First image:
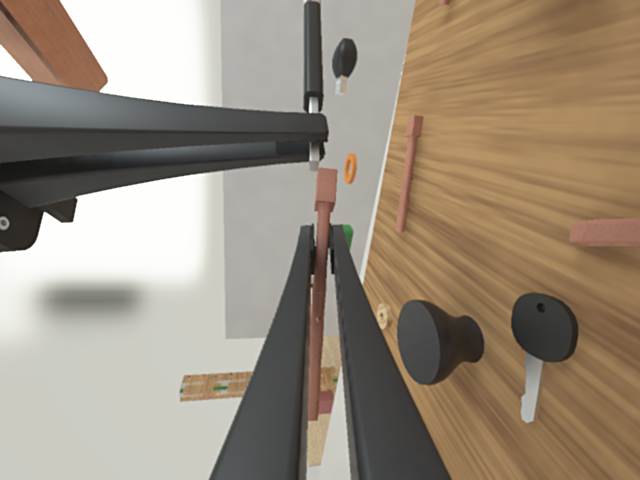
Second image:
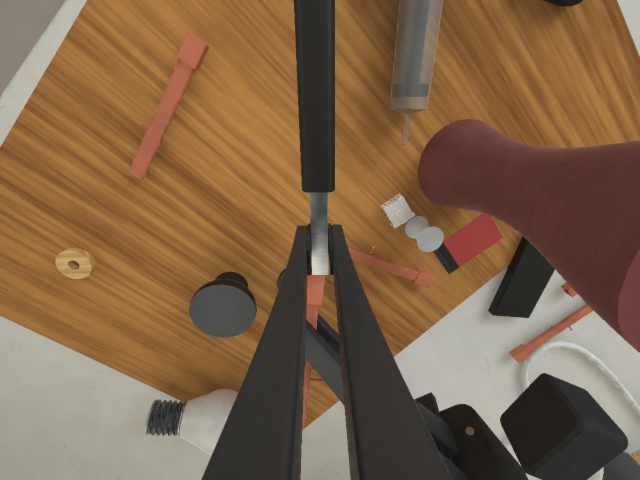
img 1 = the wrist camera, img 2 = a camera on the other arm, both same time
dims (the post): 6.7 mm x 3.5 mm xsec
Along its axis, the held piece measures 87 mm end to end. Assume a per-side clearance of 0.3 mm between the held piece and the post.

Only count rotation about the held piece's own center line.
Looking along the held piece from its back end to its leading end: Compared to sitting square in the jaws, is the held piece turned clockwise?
Yes
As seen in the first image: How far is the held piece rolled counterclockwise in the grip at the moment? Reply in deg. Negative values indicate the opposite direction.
-5
